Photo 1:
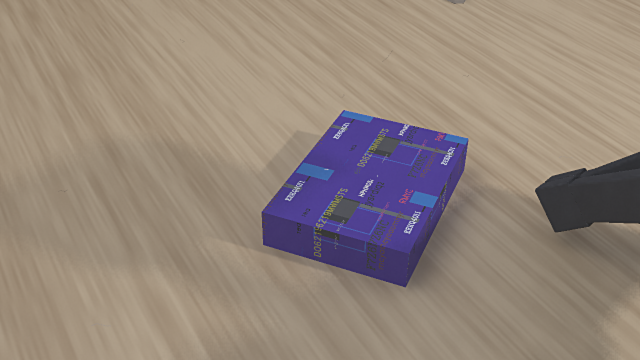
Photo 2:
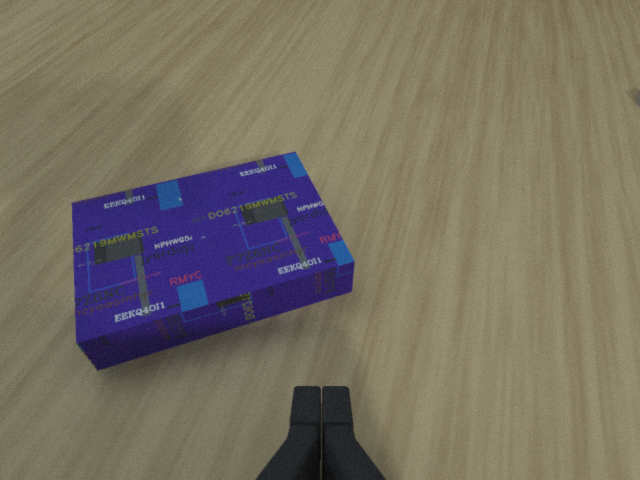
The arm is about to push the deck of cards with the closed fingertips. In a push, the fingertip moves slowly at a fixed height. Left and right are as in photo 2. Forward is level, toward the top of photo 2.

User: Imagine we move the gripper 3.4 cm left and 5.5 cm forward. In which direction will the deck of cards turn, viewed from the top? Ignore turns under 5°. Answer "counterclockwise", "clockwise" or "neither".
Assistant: neither

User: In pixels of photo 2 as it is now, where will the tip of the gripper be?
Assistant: [229, 273]

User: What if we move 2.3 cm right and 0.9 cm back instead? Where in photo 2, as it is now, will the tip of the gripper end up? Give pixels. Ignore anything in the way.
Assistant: [403, 454]

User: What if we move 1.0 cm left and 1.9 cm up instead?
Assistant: [285, 394]

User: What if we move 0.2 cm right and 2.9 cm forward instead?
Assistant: [326, 334]

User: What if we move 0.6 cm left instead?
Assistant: [300, 421]

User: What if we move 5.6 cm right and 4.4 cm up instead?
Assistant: [567, 349]

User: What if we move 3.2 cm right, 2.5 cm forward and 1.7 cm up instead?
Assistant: [427, 318]
